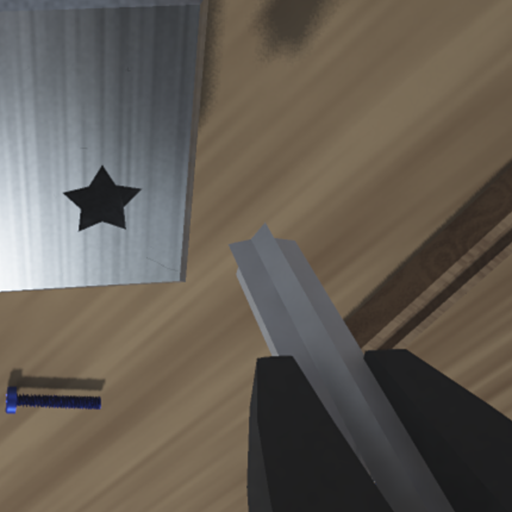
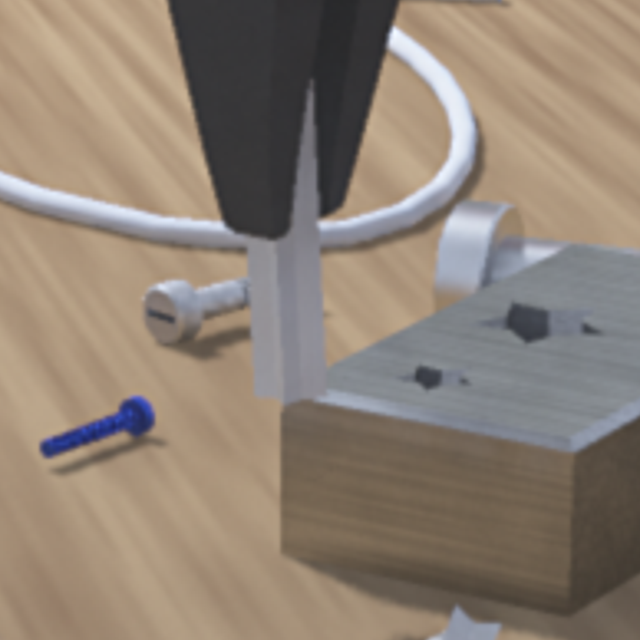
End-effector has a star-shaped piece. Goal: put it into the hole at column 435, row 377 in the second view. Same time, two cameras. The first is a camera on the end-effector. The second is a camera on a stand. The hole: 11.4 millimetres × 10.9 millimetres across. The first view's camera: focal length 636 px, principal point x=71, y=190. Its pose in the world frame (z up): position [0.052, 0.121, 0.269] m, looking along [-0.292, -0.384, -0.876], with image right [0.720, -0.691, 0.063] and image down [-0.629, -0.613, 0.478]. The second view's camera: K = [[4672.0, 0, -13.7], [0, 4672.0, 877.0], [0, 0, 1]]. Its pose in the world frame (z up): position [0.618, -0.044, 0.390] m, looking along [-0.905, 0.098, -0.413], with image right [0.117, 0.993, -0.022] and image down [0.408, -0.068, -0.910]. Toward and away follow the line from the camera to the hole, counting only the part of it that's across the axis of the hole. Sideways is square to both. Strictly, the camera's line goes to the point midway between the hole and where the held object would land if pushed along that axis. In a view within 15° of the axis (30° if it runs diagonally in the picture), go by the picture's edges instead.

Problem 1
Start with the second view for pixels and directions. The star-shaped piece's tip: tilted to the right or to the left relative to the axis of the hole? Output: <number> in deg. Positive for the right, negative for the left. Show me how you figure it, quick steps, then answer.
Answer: Tip at x=294, y=393
10 mm back along its center line: x=290, y=320
If it were straight, that would be at x=294, y=320
The difference has a component of 4.3 px to the left
At about 7.66 px/mm, that's 4.3 / 7.66 = 0.6 mm
Its rear end leans asin(0.6 / 10) = 3° that way, so its tip points to the right
Answer: 3
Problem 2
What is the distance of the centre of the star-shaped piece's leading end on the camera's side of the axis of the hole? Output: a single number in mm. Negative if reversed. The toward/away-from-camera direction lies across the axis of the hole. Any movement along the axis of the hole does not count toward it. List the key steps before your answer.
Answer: The second view: tip at x=294, y=393, hole at x=435, y=377
The first view: tip at x=260, y=251, hole at x=102, y=202
Let g be the gap along the axis, d the offset away from the second view's camera, and s the offset to the right in the second view
s ≈ -18.8 mm
In the second view it looks -2.3 mm out along the axis: 0.95 g + 0.31 d = -2.3
In the first view it looks 21.1 mm across the axis (right is positive): -0.93 d - 0.36 s = 21.1
Solving: g = 2.6 mm, d = -15.4 mm
Answer: 15.4
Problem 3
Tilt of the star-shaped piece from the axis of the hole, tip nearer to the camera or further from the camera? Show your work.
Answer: Tip at x=294, y=393
10 mm back along its center line: x=290, y=320
If it were straight, that would be at x=294, y=320
The difference has a component of 0.7 px further from the camera
At about 2.34 px/mm, that's 0.7 / 2.34 = 0.3 mm
Its rear end leans asin(0.3 / 10) = 2° that way, so its tip points nearer to the camera
Answer: nearer
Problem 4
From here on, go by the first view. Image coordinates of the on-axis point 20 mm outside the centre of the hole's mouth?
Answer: x=120, y=287
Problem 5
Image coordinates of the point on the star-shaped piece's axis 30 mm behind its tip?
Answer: x=349, y=423
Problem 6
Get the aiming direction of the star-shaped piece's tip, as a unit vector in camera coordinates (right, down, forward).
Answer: [-0.07, -0.53, 0.84]
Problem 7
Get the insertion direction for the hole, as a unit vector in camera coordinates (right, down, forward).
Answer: [-0.06, -0.48, 0.88]
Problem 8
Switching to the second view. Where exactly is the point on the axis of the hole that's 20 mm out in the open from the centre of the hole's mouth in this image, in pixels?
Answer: x=438, y=233
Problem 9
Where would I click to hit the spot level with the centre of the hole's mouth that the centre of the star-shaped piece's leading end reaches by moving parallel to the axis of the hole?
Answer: x=294, y=413
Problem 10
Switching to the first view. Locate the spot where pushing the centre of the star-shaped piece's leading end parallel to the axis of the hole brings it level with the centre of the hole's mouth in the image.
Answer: x=254, y=240
